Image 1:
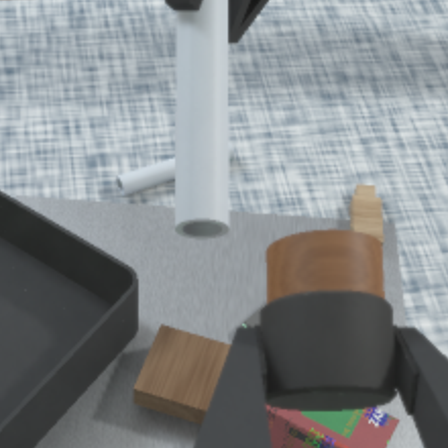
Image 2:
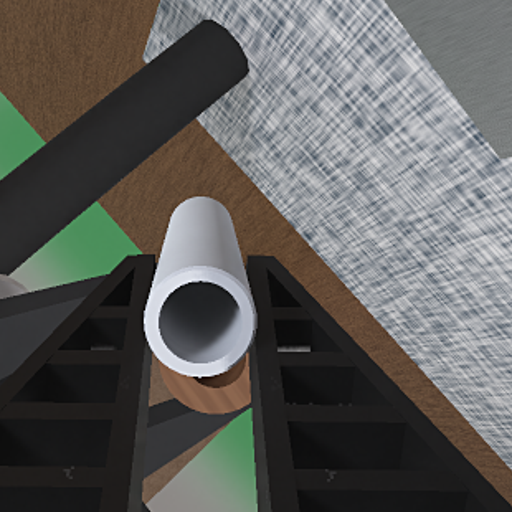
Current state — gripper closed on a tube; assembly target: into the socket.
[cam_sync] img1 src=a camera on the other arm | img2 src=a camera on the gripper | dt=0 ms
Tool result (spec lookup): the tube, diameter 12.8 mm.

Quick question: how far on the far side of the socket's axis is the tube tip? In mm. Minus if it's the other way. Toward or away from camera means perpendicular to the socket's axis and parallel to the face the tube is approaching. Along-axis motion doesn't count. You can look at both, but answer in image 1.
12.7
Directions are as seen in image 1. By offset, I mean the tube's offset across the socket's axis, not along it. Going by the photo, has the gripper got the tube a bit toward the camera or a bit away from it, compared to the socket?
A bit away from the camera, 12.7 mm.
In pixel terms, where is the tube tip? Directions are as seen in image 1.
(202, 229)
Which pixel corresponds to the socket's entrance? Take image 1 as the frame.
(323, 250)
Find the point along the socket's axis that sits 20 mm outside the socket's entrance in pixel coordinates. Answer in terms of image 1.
(320, 163)
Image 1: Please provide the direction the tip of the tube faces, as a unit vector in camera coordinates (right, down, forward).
[0.00, 0.98, -0.20]
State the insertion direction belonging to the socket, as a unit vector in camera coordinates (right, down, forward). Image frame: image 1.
[0.00, 0.98, -0.20]
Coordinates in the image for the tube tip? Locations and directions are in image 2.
(200, 228)
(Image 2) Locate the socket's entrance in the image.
(215, 358)
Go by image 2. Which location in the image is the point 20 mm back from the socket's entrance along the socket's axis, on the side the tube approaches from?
(217, 387)
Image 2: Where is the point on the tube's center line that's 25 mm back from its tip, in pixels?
(200, 247)
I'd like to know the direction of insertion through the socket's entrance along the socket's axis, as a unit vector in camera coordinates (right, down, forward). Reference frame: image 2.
[0.01, -0.08, 1.00]
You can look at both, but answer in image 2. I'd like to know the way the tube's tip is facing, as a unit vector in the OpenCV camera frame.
[0.01, -0.08, 1.00]
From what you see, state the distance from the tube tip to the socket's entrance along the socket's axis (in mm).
10.5 mm
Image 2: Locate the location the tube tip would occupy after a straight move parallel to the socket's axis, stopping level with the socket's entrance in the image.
(201, 221)
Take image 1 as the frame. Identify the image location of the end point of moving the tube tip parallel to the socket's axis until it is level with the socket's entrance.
(202, 272)
